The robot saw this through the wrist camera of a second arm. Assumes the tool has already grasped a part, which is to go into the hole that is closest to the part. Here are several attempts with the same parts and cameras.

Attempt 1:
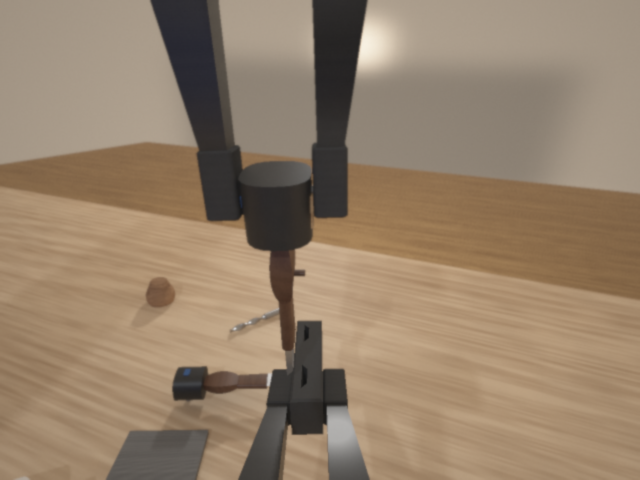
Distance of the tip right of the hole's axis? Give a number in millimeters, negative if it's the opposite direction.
-5

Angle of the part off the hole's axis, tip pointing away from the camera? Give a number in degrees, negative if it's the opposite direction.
+6

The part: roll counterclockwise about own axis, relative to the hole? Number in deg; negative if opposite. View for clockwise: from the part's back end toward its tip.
0
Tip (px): (290,363)
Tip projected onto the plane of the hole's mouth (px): (291,376)

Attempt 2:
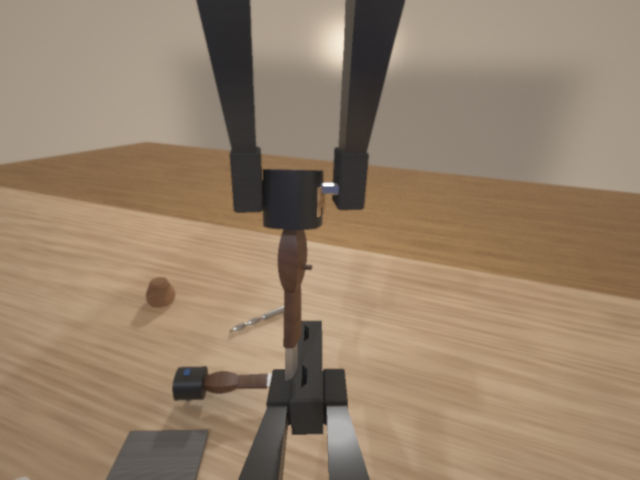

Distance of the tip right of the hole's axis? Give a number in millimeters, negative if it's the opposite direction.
-4

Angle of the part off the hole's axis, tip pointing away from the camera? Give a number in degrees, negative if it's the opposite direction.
-12

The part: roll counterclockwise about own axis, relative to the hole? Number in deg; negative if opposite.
-12
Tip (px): (292,372)
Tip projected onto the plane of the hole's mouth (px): (292,380)

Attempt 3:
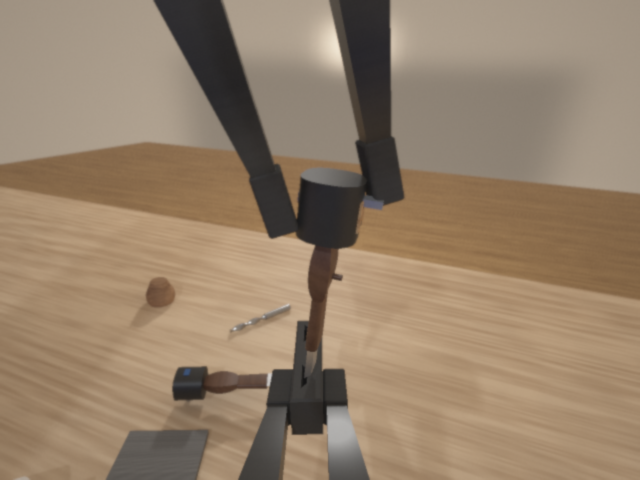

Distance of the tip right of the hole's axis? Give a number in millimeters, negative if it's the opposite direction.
+3

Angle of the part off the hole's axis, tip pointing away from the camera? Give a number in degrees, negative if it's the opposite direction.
+1

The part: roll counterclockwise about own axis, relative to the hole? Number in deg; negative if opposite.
-14
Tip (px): (310,368)
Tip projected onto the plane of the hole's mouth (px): (311,374)

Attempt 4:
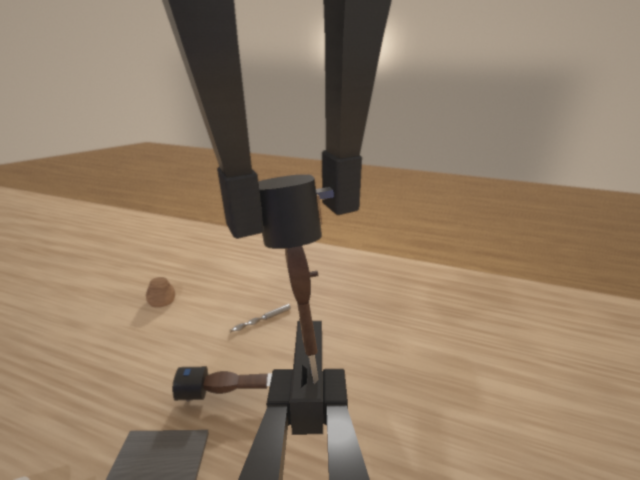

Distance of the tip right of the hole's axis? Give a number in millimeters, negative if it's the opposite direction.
+4

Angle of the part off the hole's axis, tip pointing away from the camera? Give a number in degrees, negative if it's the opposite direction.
-5

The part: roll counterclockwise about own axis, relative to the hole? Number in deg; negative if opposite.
+10
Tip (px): (314,374)
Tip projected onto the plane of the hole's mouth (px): (314,375)

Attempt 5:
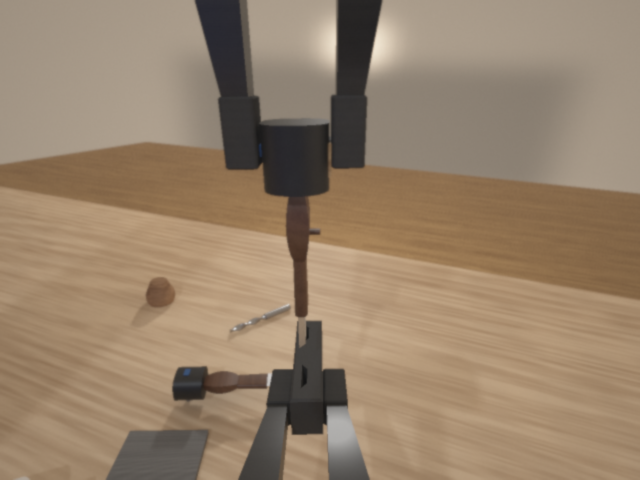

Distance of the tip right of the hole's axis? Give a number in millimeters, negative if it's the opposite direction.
0

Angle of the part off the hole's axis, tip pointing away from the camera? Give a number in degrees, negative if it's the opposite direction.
0

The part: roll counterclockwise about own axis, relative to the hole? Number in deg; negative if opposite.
0
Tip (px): (302,337)
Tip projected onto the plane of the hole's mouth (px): (304,376)

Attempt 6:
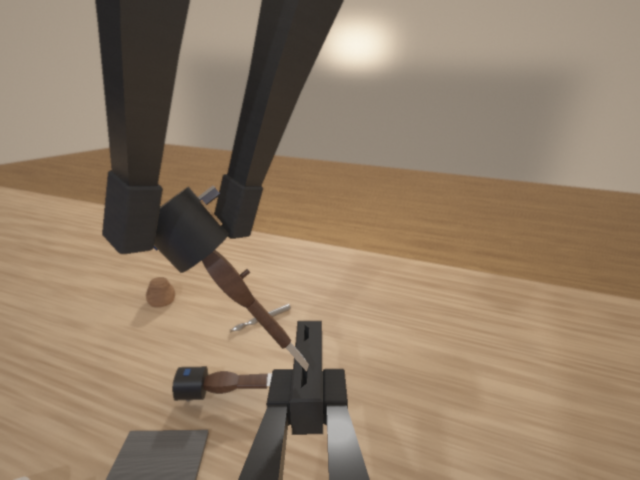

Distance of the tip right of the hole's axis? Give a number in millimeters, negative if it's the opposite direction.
0

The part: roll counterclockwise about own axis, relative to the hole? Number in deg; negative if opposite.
+25
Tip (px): (303,362)
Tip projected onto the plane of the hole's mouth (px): (304,375)
